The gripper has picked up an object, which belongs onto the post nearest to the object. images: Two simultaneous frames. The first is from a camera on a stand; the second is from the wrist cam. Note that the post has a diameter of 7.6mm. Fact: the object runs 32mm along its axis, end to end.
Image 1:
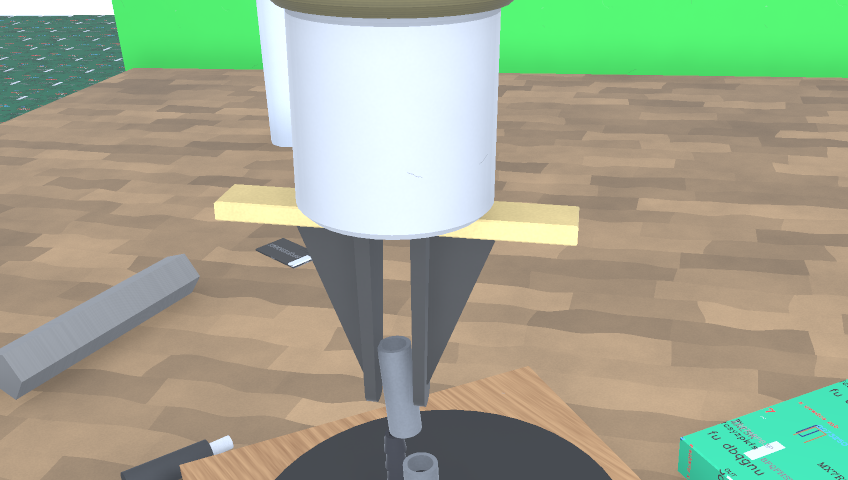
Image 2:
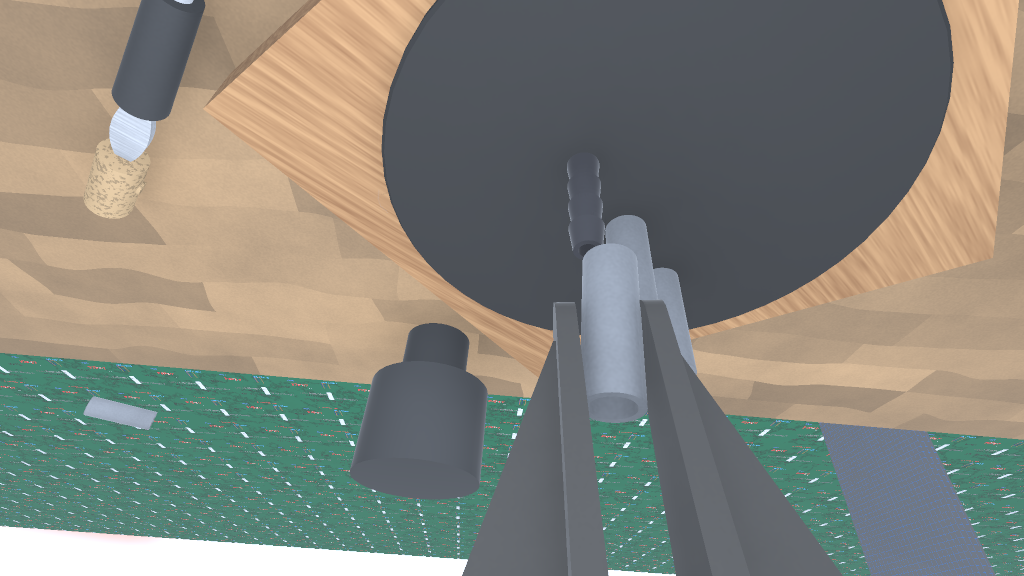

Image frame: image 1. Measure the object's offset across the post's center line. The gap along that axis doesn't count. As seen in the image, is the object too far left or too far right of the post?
Too far right
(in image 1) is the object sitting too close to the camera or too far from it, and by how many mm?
too close to the camera, 1.6 mm
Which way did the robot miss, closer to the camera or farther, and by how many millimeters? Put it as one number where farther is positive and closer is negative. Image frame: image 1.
-1.6 mm
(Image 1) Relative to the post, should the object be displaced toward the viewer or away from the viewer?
Away from the viewer
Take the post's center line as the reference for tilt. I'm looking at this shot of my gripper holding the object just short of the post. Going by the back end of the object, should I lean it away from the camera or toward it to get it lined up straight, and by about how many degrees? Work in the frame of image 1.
Toward the camera, 1.7°
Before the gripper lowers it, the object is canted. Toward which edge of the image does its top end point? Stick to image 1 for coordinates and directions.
Left
